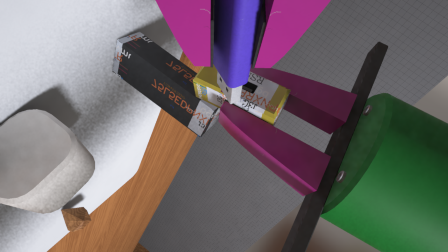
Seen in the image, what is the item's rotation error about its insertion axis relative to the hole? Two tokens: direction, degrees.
clockwise 34

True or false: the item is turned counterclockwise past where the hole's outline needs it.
False

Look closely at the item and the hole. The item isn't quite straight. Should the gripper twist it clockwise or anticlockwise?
anticlockwise

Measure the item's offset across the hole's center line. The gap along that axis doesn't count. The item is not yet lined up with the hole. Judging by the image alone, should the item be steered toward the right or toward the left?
Toward the right

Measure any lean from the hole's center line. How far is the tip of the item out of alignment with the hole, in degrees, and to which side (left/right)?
3 degrees, left

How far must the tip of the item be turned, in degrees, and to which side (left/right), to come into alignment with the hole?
3 degrees, right

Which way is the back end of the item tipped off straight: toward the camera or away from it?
The back end is tipped away from the camera.

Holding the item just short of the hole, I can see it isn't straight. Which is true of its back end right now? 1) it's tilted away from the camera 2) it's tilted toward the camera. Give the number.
1

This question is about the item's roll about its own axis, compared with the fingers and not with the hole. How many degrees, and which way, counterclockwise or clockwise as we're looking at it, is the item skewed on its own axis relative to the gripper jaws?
27 degrees counterclockwise

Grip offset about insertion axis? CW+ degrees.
-27°

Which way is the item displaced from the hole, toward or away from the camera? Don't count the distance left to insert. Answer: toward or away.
toward

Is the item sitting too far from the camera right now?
No

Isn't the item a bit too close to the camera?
Yes
